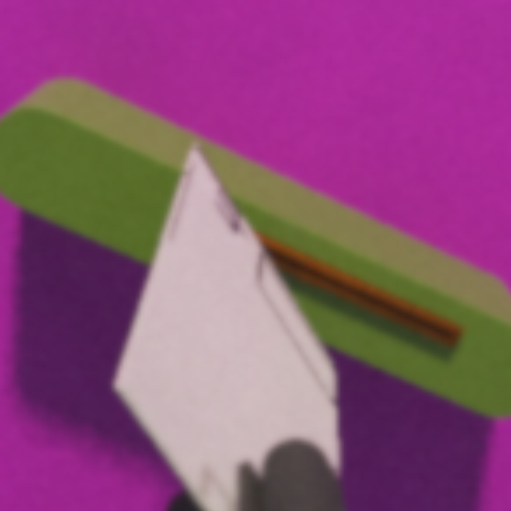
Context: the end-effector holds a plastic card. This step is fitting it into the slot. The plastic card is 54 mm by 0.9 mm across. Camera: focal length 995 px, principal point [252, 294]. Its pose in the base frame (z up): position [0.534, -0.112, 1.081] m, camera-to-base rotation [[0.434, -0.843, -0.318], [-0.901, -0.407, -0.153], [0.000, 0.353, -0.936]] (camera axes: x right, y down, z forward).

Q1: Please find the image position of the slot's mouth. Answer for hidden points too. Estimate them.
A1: [341, 286]
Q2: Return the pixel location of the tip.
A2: [266, 260]
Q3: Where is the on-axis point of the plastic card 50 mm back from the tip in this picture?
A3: [255, 396]
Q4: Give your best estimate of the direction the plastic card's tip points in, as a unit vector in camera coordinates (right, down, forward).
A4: [0.05, -0.44, 0.90]
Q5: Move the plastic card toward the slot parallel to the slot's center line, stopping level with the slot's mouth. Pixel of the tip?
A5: [265, 241]
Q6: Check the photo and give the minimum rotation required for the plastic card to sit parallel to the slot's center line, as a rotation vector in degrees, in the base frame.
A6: [0, 6, 0]
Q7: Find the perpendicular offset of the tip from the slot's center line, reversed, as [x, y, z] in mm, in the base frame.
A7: [-2.0, -18.8, 0.0]
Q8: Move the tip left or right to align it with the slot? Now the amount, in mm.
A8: right, 14.3 mm
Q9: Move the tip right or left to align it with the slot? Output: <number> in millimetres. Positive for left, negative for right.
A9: -14.3
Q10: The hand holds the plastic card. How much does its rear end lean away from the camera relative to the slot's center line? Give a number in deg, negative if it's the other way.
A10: +5
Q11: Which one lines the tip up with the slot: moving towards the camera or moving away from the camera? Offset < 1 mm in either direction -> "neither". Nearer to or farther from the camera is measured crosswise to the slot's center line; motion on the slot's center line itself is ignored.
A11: away
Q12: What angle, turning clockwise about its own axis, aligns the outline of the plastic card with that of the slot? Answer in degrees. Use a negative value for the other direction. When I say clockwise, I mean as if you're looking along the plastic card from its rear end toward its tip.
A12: -35
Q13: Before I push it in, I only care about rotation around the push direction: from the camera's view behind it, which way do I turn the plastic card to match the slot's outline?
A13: Counterclockwise
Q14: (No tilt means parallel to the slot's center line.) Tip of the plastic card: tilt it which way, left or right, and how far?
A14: 4° to the left
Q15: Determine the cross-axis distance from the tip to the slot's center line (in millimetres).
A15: 18.9 mm
